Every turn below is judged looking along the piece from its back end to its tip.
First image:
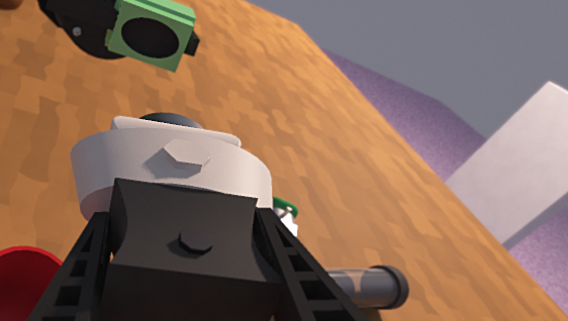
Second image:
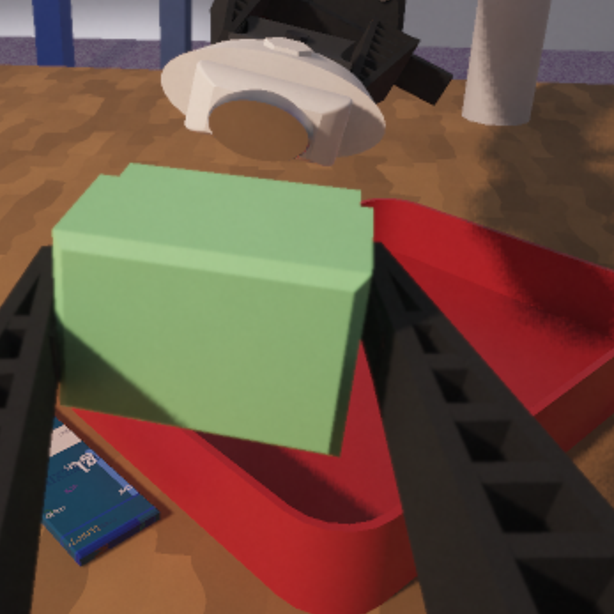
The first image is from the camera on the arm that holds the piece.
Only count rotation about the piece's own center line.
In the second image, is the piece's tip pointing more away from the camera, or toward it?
Toward

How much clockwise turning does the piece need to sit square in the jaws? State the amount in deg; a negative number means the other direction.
-13.0

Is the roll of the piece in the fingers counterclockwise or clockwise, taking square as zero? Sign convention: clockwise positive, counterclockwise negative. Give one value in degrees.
+13.0
